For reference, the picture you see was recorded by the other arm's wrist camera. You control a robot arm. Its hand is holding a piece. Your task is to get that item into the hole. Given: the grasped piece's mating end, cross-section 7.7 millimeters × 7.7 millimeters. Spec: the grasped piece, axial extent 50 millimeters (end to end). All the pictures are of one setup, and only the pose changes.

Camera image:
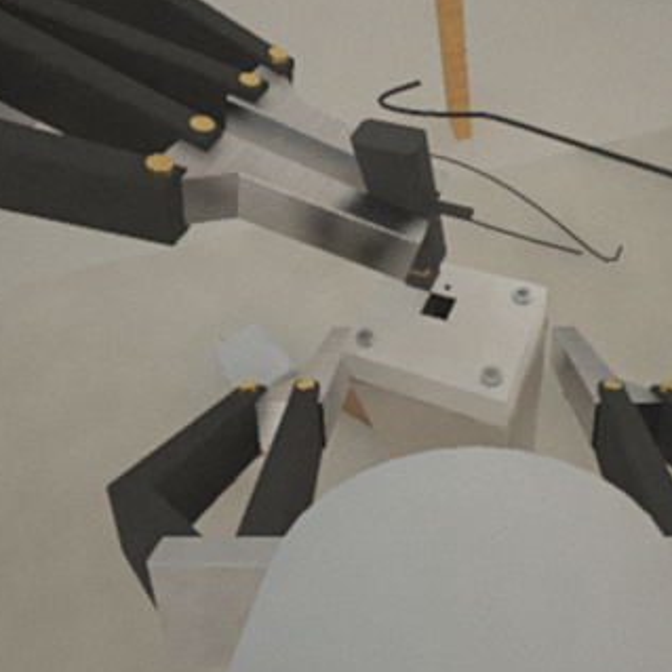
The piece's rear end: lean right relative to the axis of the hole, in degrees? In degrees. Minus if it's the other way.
-1.2
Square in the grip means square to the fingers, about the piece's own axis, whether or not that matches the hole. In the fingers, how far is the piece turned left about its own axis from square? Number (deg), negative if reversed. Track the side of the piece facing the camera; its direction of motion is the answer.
11.2
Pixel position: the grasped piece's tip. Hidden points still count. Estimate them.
[423, 279]
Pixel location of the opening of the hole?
[438, 306]

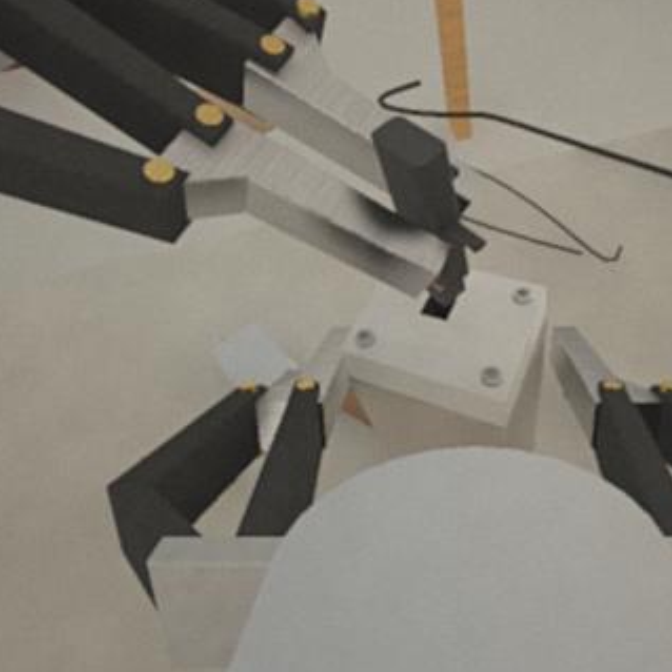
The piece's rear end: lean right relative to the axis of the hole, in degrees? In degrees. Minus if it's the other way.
-3.1
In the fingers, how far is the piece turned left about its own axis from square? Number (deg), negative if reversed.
26.2
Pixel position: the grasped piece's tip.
[446, 291]
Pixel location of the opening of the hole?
[438, 306]

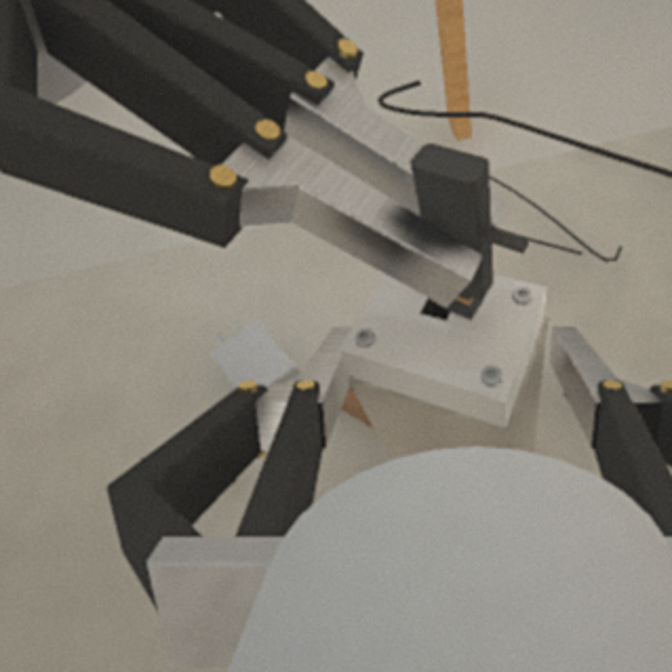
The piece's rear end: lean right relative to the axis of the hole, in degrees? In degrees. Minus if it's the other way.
0.0
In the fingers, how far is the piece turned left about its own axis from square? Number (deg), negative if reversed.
7.4
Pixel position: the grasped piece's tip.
[465, 306]
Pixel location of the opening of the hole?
[438, 306]

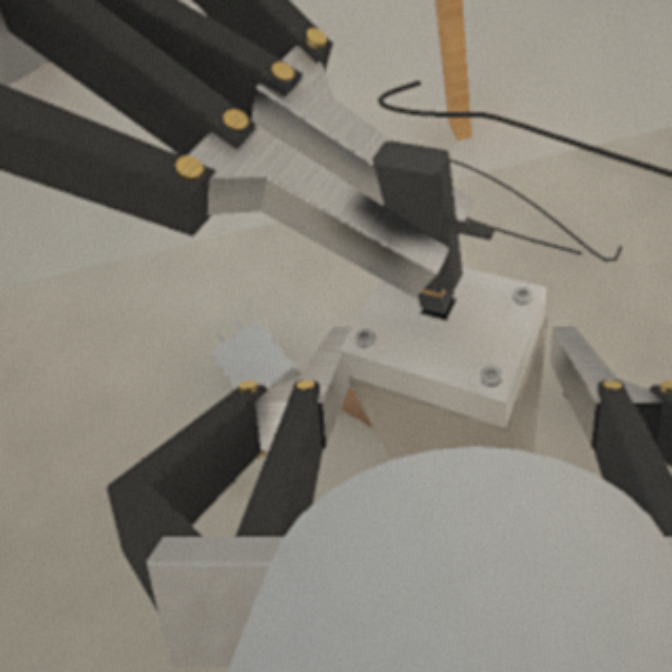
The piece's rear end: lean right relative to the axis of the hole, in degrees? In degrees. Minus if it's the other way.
0.0
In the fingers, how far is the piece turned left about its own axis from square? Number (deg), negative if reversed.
0.0
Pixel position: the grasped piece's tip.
[437, 300]
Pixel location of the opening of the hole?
[438, 306]

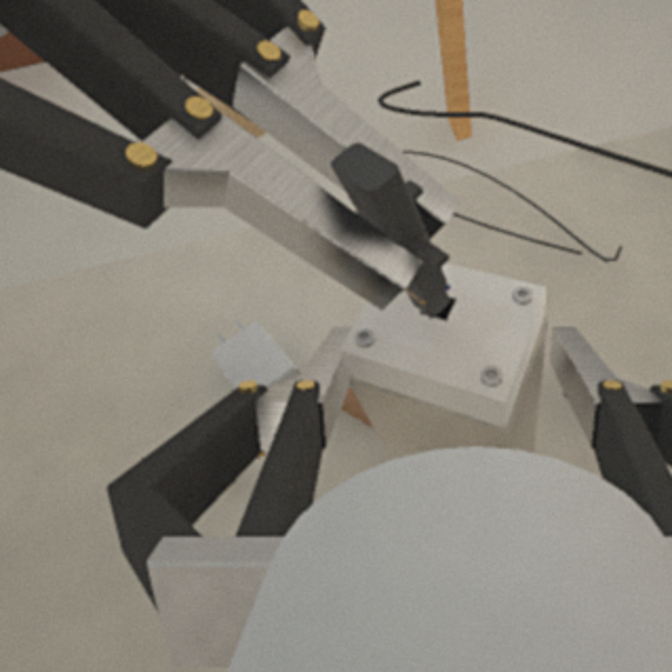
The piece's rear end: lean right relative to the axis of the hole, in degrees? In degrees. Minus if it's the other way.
-9.1
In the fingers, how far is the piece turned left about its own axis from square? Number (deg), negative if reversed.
23.4
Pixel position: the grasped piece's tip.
[432, 303]
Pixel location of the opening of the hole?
[438, 306]

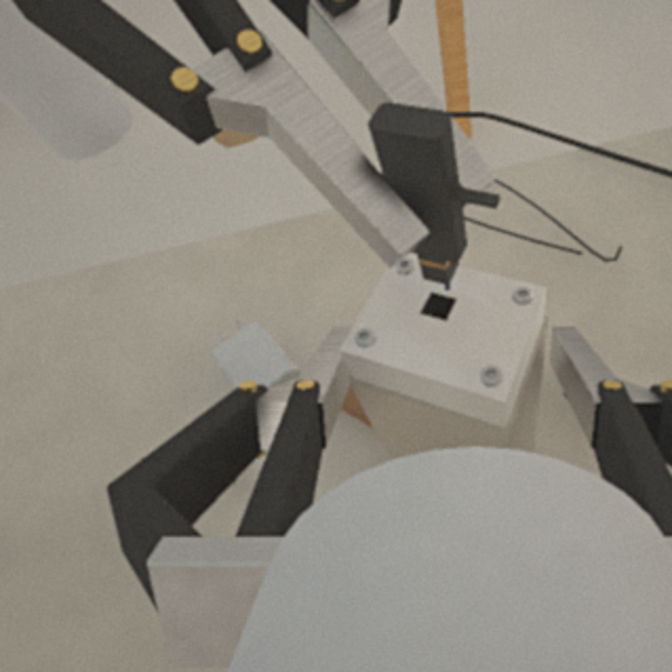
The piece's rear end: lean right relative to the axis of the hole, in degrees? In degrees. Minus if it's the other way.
-1.6
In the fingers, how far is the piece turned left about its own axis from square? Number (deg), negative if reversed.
-24.9
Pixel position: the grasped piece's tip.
[441, 272]
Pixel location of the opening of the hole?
[438, 306]

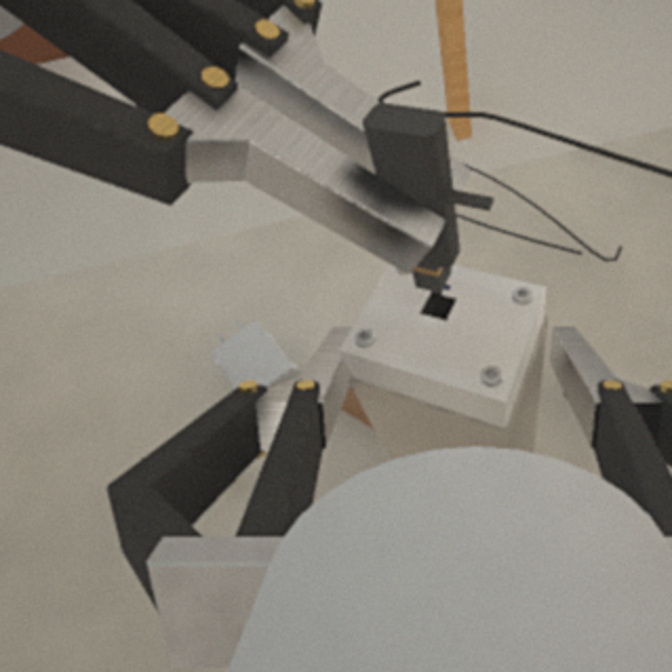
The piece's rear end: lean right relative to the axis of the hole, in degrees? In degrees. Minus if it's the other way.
-0.1
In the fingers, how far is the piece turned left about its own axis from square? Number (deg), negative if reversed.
0.0
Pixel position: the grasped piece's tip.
[433, 280]
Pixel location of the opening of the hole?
[438, 306]

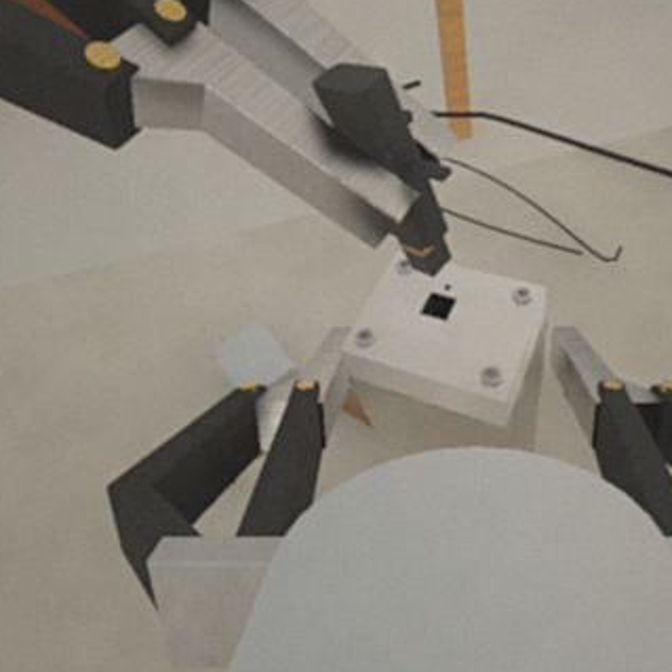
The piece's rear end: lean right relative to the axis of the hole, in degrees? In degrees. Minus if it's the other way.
-10.2
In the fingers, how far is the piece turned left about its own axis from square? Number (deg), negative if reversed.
13.8
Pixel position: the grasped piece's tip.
[432, 263]
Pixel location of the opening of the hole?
[438, 306]
